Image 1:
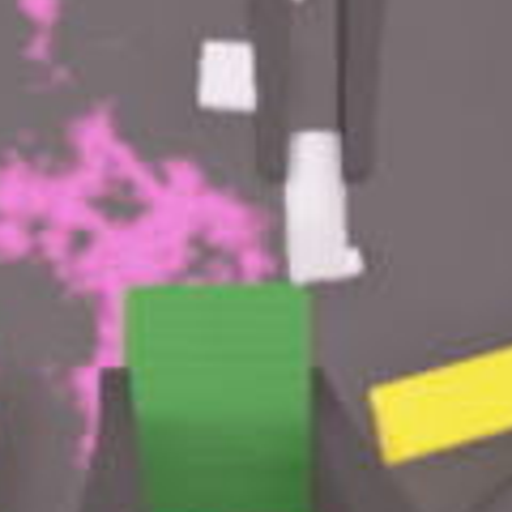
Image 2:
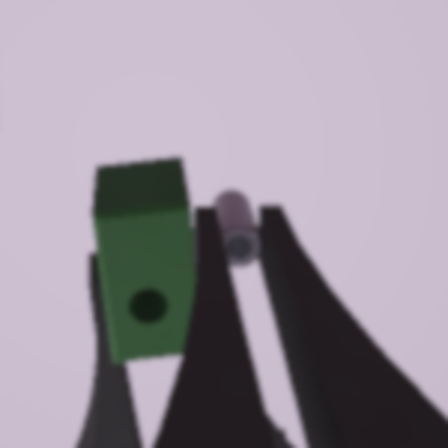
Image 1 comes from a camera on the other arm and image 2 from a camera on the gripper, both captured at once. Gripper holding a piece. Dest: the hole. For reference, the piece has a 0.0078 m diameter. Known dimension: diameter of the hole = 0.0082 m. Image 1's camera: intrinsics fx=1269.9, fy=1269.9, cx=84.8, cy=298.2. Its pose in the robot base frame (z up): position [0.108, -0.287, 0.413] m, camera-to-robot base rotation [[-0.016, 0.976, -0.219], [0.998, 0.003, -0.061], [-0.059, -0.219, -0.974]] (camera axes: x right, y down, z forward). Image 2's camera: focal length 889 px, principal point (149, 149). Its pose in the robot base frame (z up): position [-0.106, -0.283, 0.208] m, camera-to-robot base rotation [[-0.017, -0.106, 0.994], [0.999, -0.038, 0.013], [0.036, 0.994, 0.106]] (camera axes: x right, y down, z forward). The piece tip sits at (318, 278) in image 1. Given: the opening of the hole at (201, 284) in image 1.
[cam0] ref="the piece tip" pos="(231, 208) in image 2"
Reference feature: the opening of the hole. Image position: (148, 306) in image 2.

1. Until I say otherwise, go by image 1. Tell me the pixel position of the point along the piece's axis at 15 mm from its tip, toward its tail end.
(313, 171)
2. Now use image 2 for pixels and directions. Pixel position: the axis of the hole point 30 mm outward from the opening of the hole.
(152, 392)
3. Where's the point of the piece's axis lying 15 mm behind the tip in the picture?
(237, 237)
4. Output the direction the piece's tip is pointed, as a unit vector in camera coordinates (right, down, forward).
[0.01, -0.28, 0.96]
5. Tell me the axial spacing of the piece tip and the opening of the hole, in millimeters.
1.0 mm
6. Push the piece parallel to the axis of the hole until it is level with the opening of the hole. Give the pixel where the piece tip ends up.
(230, 206)
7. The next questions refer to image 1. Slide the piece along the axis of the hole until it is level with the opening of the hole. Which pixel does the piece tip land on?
(318, 285)
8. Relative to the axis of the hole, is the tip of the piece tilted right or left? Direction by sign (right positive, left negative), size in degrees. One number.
+2.4
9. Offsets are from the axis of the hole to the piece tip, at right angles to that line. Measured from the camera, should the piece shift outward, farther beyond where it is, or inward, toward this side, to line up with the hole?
Inward
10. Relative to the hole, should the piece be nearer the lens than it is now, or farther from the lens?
Nearer
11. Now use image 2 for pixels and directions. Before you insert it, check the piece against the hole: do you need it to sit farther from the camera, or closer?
Farther
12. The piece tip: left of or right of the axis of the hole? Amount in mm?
right, 19.3 mm
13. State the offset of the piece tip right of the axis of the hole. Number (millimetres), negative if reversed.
+19.3
